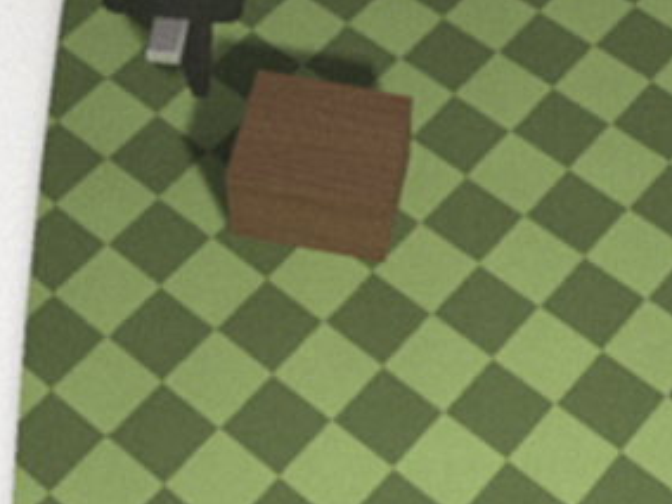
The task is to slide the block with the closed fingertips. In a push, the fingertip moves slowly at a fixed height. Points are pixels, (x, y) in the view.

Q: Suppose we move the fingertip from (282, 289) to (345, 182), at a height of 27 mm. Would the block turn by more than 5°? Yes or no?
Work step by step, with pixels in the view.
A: In the view, it goes mostly up.
The center of mass is at (321, 166). Projected to the push's height, it's at (321, 159).
The push's line passes right of the center of mass.
Pushing up, right of the center of mass, turns it counterclockwise.
Answer: Yes
